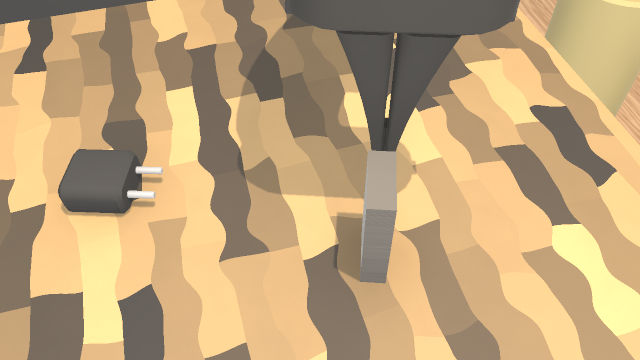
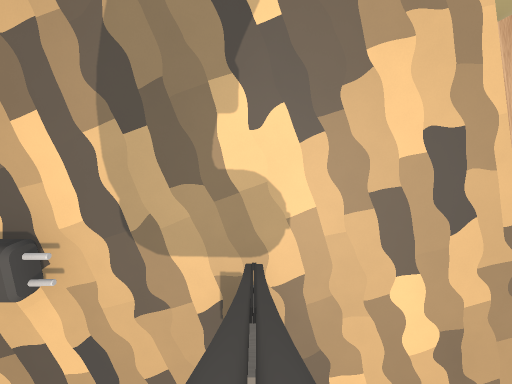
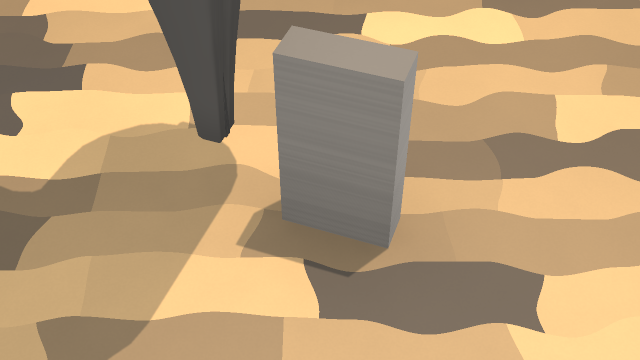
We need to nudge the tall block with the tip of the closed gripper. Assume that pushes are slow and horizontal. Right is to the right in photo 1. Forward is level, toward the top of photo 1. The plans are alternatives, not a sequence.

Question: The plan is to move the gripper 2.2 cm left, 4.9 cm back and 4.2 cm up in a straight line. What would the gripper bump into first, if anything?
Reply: The tall block

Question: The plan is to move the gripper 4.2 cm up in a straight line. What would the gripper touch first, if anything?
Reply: Nothing
